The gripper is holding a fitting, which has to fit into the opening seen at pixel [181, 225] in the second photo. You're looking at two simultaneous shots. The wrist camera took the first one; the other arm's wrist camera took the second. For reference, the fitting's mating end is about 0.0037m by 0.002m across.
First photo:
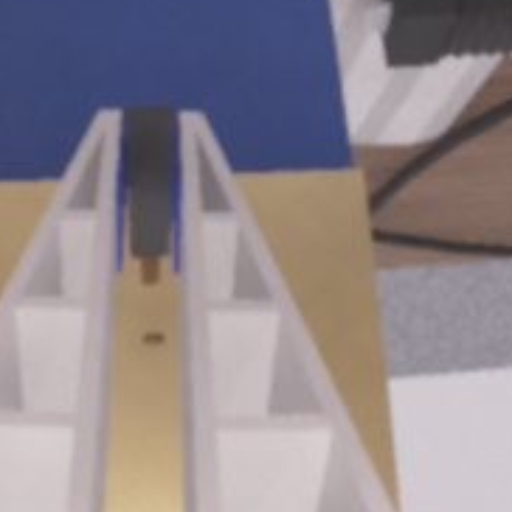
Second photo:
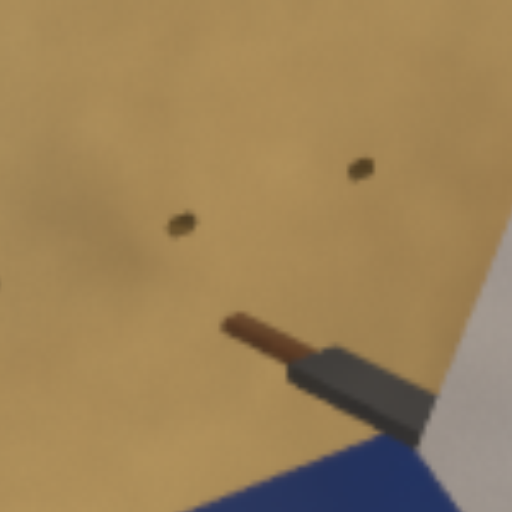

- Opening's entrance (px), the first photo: [153, 339]
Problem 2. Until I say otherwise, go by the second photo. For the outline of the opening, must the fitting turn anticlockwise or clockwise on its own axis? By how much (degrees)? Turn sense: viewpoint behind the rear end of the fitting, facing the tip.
Unclear from this view: probably between 24 deg clockwise and 11 deg anticlockwise. I'd look again from closer, or from another side.
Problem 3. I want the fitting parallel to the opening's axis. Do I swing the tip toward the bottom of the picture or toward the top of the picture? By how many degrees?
5 deg down
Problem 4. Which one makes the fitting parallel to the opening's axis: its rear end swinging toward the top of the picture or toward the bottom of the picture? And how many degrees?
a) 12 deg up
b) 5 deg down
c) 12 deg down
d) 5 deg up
d
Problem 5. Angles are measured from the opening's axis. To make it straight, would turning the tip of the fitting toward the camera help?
No
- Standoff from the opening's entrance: 7.5 mm
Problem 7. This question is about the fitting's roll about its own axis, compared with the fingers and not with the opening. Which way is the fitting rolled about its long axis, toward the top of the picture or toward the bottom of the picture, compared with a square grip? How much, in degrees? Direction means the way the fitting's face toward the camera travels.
Can't tell exactly from this view: probably between 15 deg up and 21 deg down. I'd look again from closer, or from another side.
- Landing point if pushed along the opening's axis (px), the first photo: [149, 291]
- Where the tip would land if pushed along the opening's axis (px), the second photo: [189, 306]
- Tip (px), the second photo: [233, 322]
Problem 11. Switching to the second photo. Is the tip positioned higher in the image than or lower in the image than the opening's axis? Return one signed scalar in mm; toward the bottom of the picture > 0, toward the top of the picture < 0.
8.1
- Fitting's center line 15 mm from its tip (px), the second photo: [326, 370]
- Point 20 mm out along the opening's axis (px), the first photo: [155, 312]
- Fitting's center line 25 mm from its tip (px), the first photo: [149, 221]
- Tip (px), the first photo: [149, 280]
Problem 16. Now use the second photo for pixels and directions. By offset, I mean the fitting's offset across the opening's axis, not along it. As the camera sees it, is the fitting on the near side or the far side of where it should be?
the far side
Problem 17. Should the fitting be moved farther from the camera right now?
No
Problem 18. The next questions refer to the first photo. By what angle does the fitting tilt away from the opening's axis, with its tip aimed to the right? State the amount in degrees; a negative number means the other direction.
1
